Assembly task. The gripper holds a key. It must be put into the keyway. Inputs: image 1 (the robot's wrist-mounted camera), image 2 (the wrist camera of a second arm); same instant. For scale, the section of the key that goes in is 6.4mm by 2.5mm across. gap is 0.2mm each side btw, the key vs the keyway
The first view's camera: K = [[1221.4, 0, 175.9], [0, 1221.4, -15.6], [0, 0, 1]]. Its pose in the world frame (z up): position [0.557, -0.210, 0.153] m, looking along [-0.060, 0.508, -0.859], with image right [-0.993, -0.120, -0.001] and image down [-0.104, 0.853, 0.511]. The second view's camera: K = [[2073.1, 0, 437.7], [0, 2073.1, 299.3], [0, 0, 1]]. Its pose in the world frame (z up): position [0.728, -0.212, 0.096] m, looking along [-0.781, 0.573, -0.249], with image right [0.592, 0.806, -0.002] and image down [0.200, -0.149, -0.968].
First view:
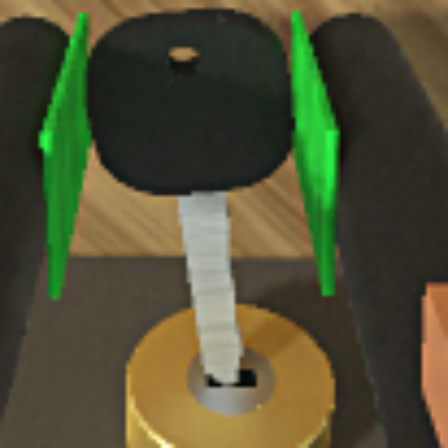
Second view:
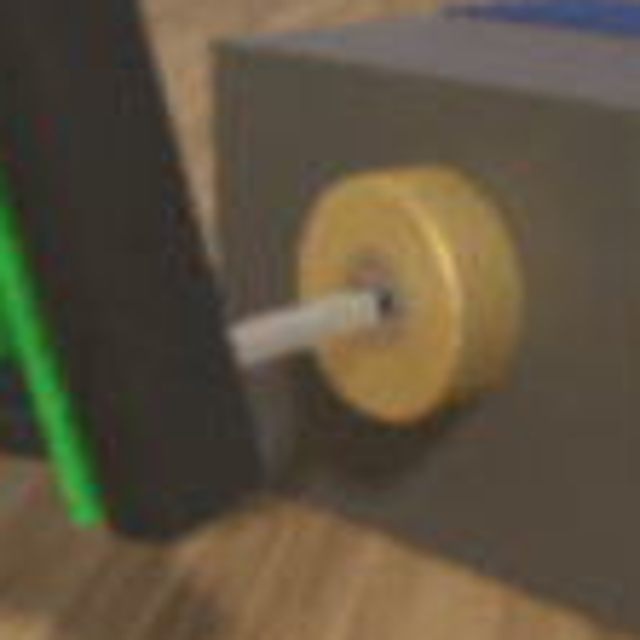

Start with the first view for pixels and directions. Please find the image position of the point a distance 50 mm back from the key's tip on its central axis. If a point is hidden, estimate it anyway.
[186, 77]
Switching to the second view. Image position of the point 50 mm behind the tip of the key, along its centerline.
[37, 408]
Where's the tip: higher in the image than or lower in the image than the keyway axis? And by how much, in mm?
lower, 0.1 mm
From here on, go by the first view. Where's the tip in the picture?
[229, 376]
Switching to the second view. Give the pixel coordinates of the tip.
[372, 301]
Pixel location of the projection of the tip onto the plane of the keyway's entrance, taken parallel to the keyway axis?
[374, 300]
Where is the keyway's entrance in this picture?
[373, 300]
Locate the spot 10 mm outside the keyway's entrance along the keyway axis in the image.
[306, 315]
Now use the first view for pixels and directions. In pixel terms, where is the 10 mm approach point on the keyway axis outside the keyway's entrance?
[234, 326]
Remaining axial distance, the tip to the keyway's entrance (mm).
0.3 mm
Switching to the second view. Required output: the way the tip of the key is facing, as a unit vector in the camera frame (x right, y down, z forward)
[0.64, -0.21, 0.74]
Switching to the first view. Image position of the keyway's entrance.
[230, 378]
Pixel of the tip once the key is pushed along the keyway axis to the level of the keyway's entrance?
[229, 378]
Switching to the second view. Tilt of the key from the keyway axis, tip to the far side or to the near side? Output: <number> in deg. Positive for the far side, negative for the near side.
+7
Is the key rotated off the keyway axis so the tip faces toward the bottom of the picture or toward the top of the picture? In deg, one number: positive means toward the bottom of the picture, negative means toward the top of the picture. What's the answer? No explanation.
-4
